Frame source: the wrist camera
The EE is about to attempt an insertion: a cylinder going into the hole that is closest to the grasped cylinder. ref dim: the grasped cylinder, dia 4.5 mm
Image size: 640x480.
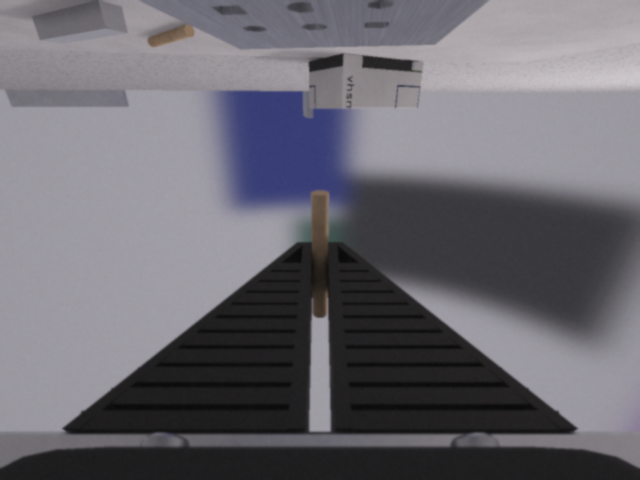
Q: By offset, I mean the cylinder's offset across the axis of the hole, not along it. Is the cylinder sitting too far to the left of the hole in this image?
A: No
